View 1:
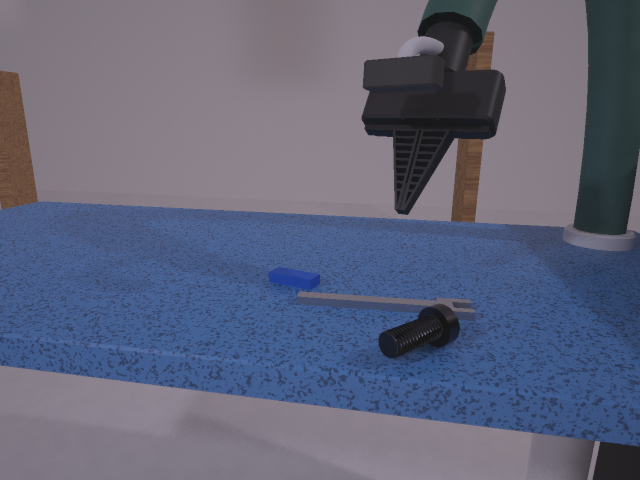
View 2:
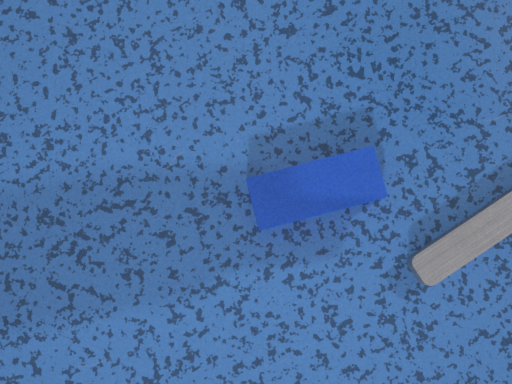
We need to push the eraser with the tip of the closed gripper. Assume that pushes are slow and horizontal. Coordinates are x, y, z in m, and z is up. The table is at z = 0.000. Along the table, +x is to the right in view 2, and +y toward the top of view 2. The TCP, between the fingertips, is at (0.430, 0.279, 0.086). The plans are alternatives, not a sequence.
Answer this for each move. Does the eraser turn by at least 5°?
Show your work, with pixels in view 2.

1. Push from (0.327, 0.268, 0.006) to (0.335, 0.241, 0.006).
Center of mass: (315, 188)
Path: (314, 120) to (333, 188)
Looking along the push, its line passes 0.007 m left of the center of mass.
Pushing on the left turns it clockwise.
Answer: Yes

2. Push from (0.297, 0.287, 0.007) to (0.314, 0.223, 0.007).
Center of mass: (315, 188)
Path: (238, 72) to (280, 232)
Looking along the push, its line passes 0.018 m right of the center of mass.
Pushing on the right turns it counterclockwise.
Answer: Yes

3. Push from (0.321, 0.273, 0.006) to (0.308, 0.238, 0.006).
Center of mass: (315, 188)
Path: (299, 107) to (265, 194)
Looking along the push, its line passes 0.017 m right of the center of mass.
Pushing on the right turns it counterclockwise.
Answer: Yes

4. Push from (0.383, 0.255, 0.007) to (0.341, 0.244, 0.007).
Center of mass: (315, 188)
Path: (455, 152) to (349, 179)
The line of the push goes through the center of mass.
That leaves almost no lever to turn it.
Answer: No

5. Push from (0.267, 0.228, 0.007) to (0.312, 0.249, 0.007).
Center of mass: (315, 188)
Path: (161, 220) to (275, 167)
Looking along the push, its line passes 0.014 m left of the center of mass.
Pushing on the left turns it clockwise.
Answer: Yes
